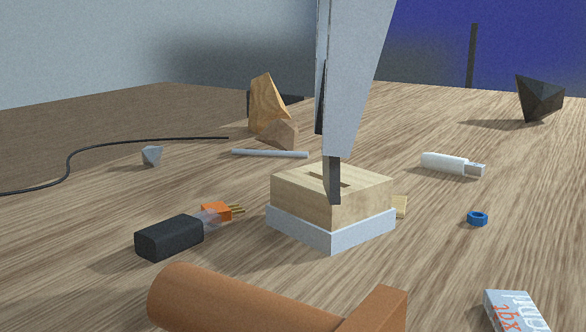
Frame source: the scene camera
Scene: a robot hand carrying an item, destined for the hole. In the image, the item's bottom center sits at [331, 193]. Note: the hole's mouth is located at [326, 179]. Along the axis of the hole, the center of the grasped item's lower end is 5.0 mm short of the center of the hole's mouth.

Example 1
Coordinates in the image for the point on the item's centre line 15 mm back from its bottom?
[330, 162]
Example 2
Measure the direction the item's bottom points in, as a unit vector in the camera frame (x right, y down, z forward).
[0.03, 0.96, 0.26]
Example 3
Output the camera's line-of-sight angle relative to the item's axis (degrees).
71.2 deg
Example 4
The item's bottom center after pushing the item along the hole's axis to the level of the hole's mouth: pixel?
[330, 204]
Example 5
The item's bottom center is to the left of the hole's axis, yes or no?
No
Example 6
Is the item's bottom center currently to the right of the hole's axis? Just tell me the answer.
Yes
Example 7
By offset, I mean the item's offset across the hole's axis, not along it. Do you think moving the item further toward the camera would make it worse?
Yes
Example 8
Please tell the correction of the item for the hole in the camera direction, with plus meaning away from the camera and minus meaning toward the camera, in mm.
+35 mm
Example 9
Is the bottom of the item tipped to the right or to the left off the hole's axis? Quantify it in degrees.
Right, 2.3 deg
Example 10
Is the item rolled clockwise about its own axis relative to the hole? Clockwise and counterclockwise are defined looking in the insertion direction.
Yes
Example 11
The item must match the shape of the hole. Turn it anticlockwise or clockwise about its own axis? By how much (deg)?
Anticlockwise, 38.7 deg
